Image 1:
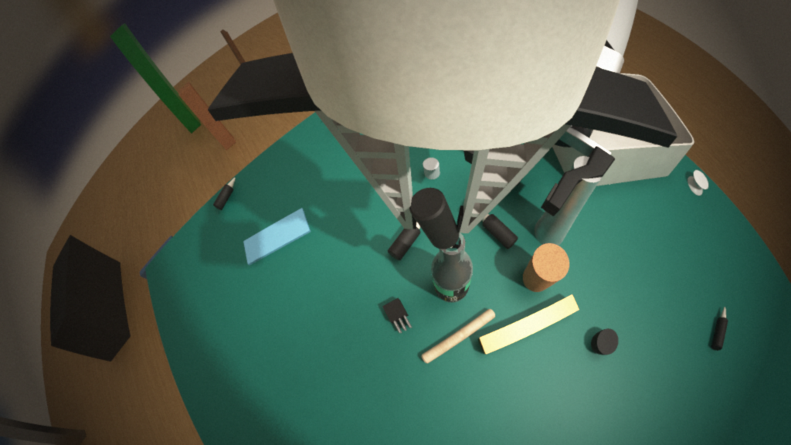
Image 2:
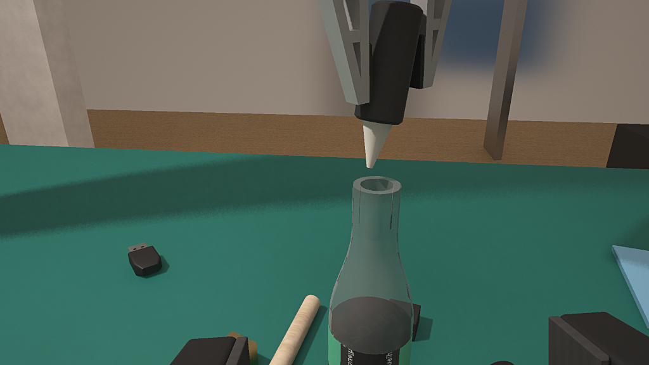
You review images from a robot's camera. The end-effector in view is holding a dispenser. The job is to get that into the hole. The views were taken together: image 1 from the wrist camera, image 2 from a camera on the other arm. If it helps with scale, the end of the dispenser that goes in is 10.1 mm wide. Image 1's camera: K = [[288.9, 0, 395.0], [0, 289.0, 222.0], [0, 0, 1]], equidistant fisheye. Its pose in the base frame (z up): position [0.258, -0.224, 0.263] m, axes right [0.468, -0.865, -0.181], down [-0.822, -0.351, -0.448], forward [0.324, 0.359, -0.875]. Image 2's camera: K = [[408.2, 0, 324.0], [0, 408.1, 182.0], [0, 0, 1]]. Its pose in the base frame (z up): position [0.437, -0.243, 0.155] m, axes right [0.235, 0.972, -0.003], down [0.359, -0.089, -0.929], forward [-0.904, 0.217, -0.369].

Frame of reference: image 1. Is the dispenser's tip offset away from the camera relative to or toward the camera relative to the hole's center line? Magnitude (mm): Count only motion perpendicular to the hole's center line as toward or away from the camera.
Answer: Toward, 4.5 mm

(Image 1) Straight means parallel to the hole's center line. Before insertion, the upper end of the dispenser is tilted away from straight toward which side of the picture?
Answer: Left

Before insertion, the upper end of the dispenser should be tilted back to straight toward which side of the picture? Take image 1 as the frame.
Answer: Right

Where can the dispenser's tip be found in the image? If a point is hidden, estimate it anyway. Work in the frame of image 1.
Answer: (450, 246)

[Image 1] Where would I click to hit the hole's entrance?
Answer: (451, 242)

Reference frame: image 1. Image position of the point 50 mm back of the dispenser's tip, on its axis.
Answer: (427, 203)

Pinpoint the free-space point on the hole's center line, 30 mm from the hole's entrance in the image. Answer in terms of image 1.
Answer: (451, 218)

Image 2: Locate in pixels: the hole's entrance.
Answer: (377, 184)

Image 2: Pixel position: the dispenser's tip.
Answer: (369, 167)

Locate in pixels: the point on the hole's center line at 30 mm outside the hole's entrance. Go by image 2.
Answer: (381, 93)

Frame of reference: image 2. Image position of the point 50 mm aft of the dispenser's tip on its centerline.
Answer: (397, 9)

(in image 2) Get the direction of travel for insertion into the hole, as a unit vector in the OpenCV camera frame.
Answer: [0.00, 0.93, 0.37]

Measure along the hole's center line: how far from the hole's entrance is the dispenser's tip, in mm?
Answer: 4.6 mm

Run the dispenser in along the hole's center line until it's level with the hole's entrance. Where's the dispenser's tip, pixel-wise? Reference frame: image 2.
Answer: (369, 180)

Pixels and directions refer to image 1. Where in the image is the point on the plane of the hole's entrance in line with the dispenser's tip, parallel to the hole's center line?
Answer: (450, 249)
